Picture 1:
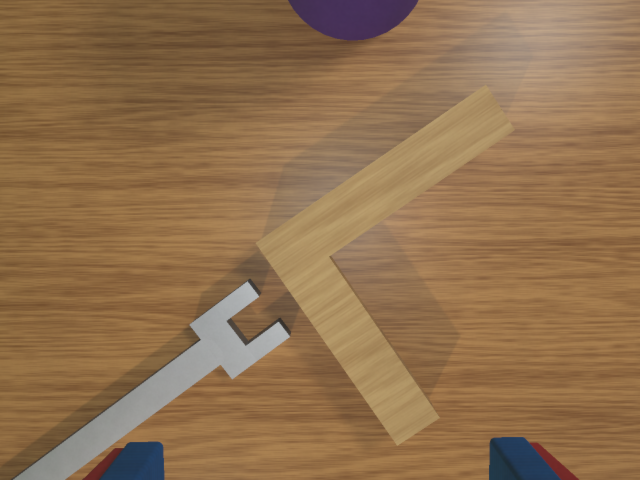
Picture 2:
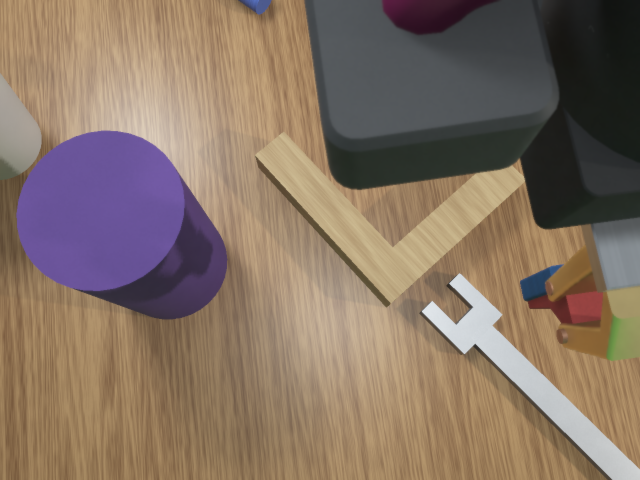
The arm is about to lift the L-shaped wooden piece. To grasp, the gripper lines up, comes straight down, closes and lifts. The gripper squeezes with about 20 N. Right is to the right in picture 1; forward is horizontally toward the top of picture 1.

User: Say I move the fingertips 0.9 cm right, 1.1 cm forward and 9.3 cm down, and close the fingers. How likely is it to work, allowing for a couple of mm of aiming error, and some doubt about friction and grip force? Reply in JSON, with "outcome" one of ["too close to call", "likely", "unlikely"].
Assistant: {"outcome": "unlikely"}

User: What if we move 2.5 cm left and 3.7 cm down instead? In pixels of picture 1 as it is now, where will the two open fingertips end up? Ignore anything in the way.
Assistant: [118, 402] and [357, 399]

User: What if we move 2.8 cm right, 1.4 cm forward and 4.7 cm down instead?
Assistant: [304, 343] and [528, 341]

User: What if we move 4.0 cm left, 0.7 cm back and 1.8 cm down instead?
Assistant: [28, 458] and [302, 455]

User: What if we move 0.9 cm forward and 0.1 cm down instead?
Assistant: [165, 431] and [487, 427]

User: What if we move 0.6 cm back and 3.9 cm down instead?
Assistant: [207, 419] and [441, 416]
